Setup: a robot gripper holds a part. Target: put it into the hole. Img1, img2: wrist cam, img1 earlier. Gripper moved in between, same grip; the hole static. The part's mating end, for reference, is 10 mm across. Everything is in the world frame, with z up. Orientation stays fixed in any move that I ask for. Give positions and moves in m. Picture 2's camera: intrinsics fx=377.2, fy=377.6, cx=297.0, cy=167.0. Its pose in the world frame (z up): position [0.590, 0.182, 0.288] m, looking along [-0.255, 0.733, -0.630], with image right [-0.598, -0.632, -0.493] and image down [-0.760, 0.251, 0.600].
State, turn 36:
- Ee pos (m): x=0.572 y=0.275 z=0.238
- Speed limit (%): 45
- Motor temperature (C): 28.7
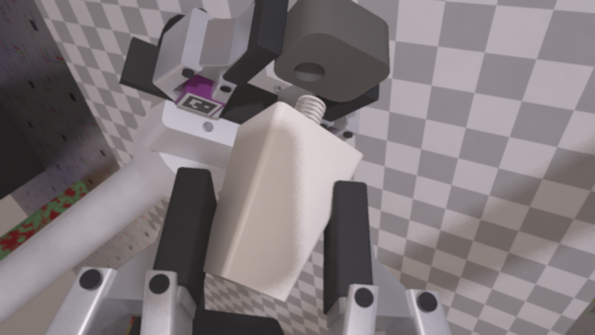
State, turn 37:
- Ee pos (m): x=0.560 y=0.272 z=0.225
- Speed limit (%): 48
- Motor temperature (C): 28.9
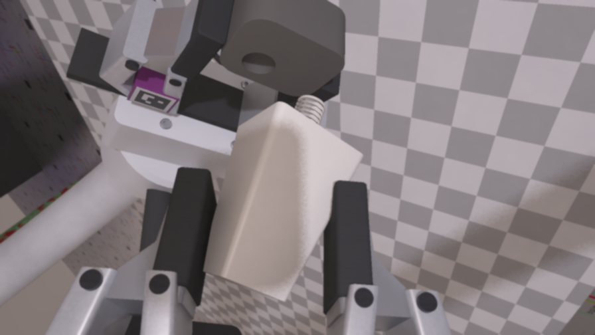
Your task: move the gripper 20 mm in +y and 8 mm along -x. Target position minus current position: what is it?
x=-0.008 y=0.020 z=0.000
